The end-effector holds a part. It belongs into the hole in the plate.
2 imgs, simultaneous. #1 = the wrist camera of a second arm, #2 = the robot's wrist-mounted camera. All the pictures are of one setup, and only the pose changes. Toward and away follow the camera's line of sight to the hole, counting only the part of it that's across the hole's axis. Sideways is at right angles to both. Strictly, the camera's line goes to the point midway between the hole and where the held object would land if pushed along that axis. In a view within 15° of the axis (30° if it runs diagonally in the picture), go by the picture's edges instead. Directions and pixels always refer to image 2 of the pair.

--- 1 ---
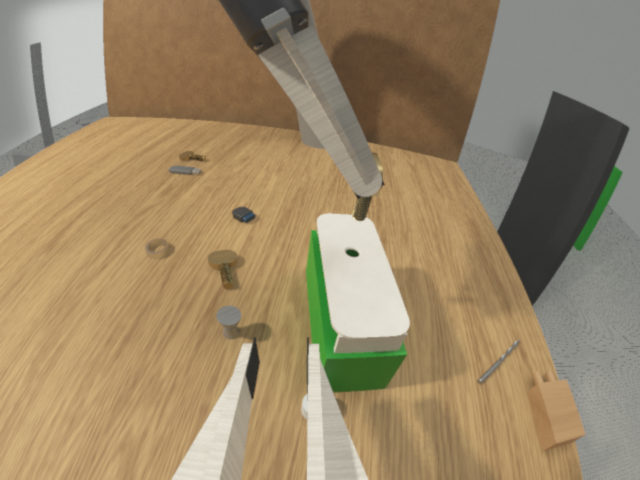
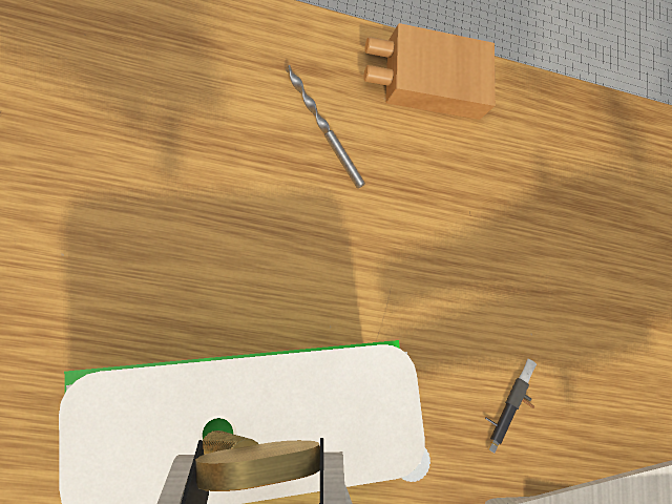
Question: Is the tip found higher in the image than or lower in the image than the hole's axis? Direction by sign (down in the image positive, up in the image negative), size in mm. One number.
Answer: 1.2

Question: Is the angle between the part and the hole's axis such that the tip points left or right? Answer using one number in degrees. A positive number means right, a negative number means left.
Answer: -13

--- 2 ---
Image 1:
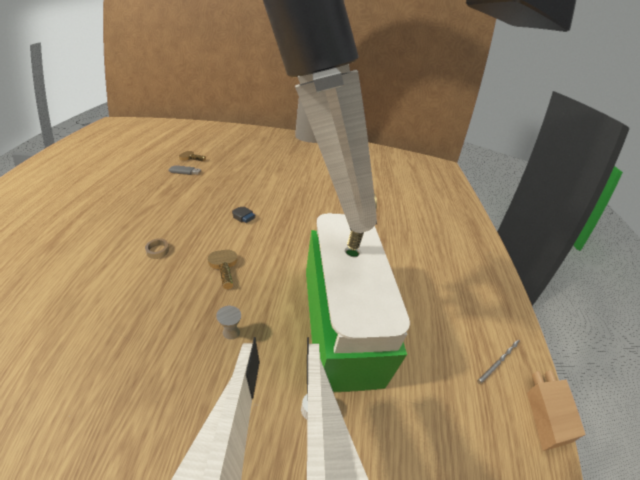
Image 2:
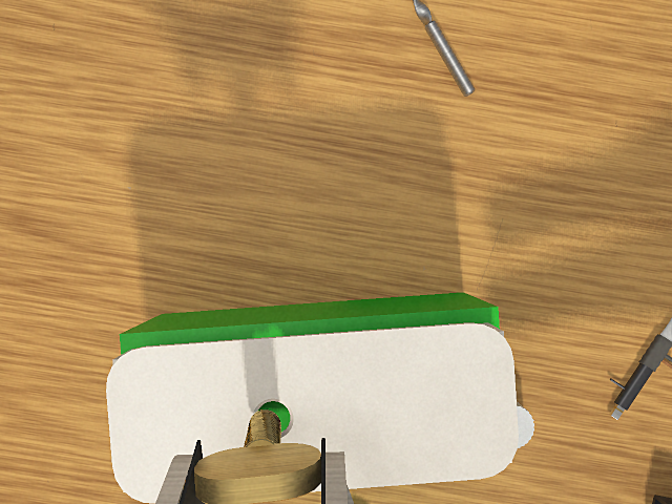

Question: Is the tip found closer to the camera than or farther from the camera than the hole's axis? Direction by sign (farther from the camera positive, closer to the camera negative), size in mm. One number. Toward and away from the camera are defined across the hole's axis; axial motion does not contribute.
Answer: 1.0

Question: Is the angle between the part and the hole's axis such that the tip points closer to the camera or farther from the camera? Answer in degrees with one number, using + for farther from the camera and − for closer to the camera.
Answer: 3

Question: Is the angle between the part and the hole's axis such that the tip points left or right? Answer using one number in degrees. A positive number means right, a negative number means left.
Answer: -3

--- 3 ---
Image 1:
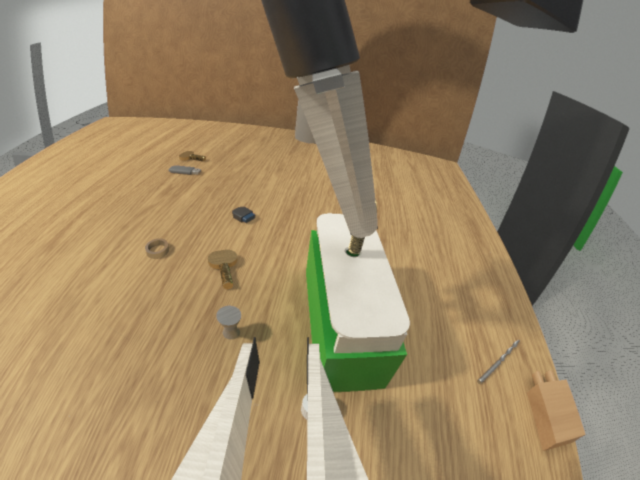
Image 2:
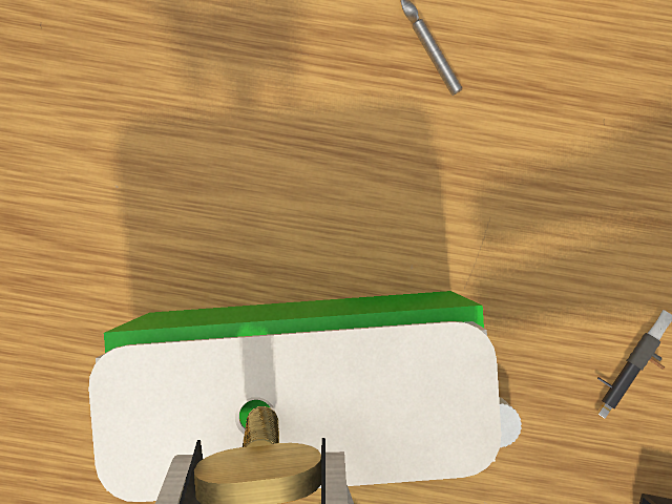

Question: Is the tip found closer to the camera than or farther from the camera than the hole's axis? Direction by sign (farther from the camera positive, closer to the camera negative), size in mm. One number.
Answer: -1.1

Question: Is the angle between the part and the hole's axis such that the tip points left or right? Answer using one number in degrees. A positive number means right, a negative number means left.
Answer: -5
